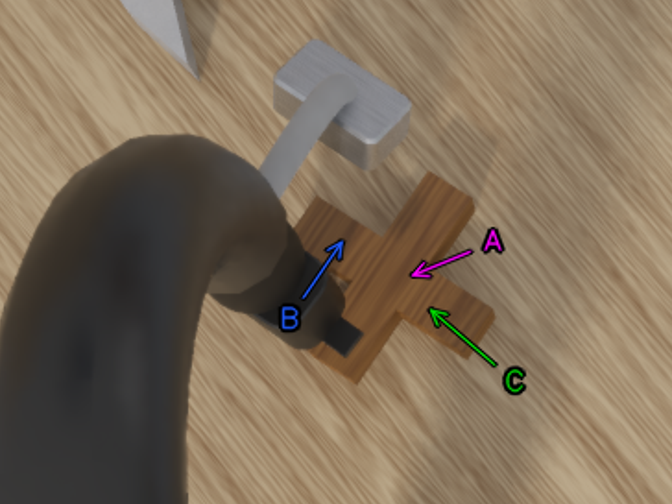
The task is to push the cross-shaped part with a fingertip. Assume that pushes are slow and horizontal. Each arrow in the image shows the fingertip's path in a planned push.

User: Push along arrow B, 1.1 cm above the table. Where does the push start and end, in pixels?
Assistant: From (303, 298) to (341, 242)

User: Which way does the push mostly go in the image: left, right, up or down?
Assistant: up

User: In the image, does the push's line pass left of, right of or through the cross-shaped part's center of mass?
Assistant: Left of it

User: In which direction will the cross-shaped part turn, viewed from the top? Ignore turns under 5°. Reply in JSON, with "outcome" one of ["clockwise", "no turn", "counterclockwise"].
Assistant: {"outcome": "clockwise"}
